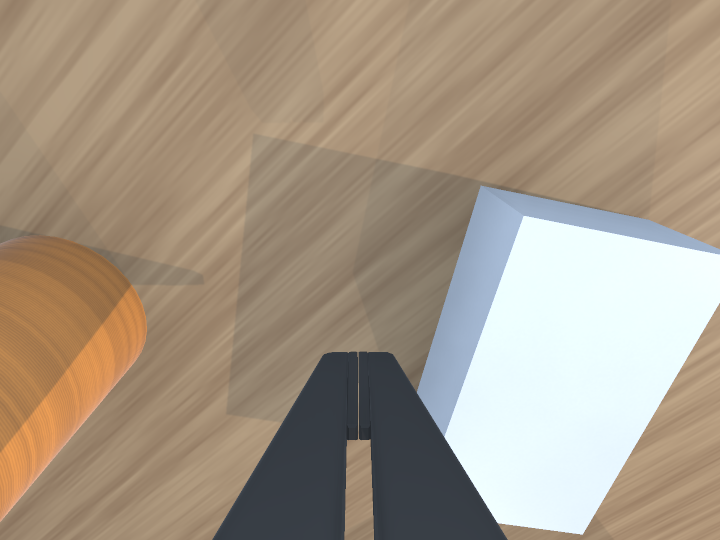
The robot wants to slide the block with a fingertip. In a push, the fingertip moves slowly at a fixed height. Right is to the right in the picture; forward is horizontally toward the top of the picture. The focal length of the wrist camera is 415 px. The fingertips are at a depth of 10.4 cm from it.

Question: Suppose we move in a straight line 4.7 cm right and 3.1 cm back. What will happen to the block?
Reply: It slides, and turns counterclockwise by about 35° (seen from above).
